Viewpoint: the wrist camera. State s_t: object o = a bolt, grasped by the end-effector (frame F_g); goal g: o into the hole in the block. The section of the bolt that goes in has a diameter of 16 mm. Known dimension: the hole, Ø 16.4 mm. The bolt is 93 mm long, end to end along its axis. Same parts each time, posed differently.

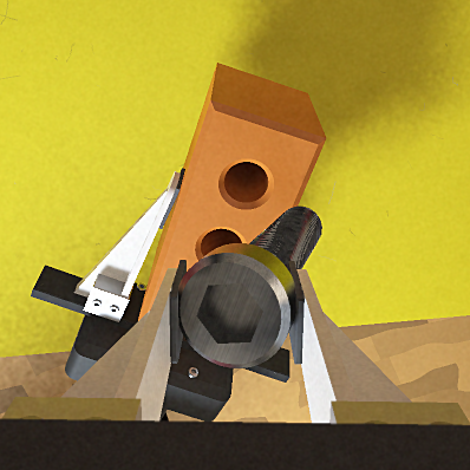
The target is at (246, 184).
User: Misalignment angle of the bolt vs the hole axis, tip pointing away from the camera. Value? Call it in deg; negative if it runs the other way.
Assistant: +18

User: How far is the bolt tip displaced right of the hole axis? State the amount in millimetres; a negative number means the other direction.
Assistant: +18

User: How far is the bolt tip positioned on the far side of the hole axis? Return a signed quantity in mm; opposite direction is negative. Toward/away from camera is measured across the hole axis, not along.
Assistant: +14

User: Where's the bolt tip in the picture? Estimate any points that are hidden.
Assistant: (300, 227)

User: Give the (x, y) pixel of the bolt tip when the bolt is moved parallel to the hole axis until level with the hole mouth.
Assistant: (297, 213)

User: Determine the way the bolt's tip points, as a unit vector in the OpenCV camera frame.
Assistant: [0.27, -0.13, 0.95]

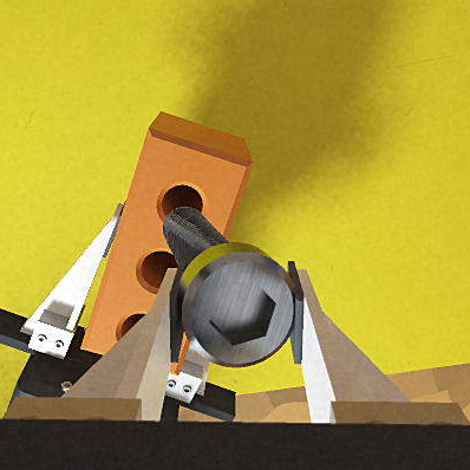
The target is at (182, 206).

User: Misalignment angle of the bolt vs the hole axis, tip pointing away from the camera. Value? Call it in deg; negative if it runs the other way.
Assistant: +7

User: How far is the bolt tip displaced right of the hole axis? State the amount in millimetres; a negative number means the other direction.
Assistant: +2

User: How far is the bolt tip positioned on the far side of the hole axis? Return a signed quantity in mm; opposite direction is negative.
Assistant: +1

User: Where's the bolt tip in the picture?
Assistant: (184, 227)

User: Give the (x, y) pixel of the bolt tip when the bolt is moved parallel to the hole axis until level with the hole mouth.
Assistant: (186, 209)

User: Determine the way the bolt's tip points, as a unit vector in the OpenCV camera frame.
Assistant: [-0.21, -0.12, 0.97]

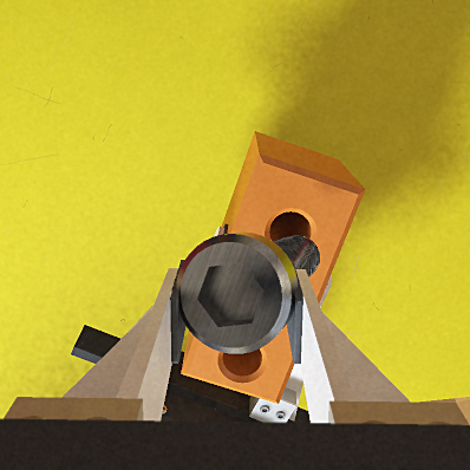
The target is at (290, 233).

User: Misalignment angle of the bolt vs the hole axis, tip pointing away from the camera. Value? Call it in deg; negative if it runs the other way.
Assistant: +18

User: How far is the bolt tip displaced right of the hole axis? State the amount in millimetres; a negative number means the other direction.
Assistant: 0

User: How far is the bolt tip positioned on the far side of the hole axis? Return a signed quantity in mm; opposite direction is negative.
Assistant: +3

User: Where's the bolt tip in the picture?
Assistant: (298, 256)

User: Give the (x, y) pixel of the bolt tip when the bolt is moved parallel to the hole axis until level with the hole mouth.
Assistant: (293, 239)

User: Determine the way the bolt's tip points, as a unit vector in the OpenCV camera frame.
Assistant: [0.26, 0.03, 0.97]

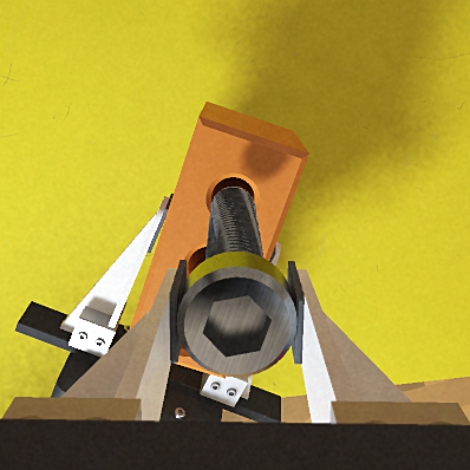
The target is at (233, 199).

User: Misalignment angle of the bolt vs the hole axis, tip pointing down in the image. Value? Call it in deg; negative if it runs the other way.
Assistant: 0

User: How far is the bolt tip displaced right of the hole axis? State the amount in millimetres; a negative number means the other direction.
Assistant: 0

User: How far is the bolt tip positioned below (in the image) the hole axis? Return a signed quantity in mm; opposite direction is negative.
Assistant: 0

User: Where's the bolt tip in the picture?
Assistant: (233, 206)

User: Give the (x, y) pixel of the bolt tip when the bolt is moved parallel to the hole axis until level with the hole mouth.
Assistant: (233, 199)

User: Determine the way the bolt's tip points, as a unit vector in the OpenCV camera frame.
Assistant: [-0.01, -0.23, 0.97]

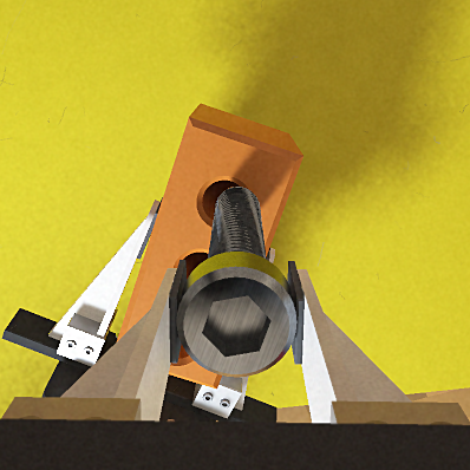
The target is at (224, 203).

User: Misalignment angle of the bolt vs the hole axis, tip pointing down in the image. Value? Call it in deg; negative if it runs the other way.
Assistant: -1

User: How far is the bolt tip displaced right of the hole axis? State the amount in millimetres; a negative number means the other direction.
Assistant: +5

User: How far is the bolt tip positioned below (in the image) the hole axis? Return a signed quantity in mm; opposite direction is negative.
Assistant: +1

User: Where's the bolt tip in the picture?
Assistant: (237, 207)

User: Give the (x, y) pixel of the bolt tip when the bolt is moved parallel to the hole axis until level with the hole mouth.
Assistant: (237, 204)

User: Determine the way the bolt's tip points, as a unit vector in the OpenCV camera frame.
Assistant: [0.01, -0.23, 0.97]

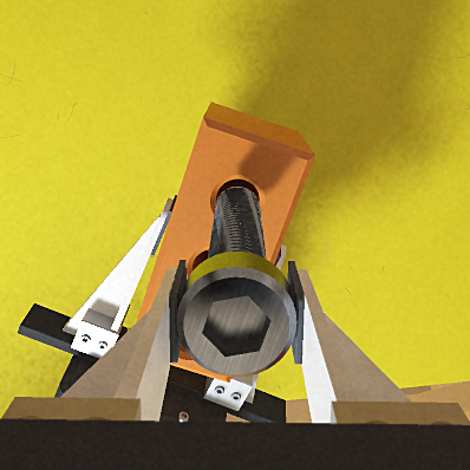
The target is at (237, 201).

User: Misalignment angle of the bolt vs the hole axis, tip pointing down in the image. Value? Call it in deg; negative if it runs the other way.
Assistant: 0

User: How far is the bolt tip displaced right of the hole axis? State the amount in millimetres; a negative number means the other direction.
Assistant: 0

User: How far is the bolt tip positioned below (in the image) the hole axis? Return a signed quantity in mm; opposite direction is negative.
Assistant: 0

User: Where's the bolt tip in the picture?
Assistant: (237, 207)

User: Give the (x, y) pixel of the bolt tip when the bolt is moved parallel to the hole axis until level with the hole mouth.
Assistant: (237, 201)

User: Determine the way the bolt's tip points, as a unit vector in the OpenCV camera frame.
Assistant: [0.01, -0.23, 0.97]
